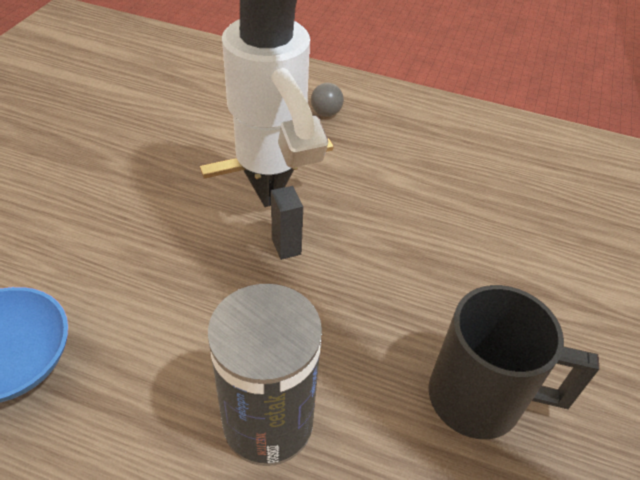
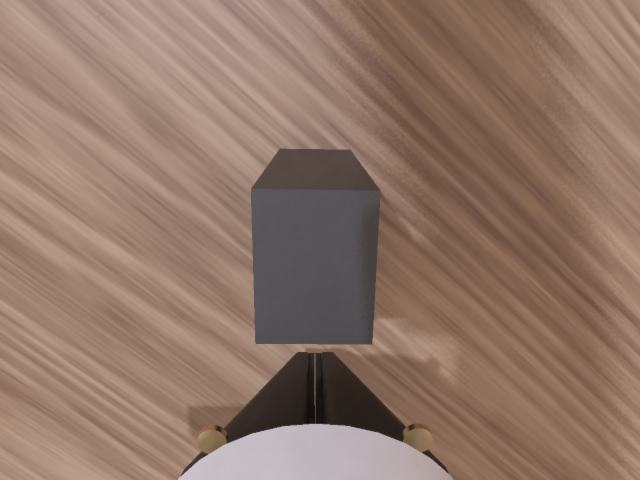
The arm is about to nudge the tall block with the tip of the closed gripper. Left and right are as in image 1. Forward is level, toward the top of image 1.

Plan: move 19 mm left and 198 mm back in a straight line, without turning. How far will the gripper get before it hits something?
About 27 mm
